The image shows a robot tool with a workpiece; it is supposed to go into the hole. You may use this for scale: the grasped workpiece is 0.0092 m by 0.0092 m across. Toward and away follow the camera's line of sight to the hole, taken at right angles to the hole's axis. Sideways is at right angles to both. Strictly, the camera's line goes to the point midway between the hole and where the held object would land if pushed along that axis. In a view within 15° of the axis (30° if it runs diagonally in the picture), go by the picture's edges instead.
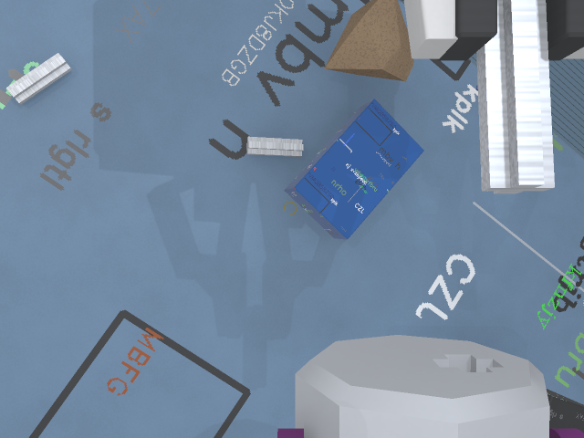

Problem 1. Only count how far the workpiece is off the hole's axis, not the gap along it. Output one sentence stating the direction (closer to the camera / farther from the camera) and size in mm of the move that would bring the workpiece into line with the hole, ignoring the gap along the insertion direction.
Move it 9.4 mm farther from the camera.
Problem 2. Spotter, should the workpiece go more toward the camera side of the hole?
No
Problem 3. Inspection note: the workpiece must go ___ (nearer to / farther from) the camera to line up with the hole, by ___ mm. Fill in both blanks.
Farther from, 9.4 mm
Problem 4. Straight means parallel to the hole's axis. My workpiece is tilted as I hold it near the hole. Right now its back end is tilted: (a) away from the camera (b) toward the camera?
a
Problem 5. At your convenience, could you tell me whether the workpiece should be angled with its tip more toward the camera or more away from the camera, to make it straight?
Away
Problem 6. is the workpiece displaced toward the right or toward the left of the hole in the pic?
toward the right
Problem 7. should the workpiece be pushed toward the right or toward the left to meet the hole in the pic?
toward the left
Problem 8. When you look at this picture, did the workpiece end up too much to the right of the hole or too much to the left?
right
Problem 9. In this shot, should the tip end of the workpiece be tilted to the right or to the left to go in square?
It should be tilted to the left.
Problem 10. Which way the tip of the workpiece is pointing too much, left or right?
It points too much to the right.
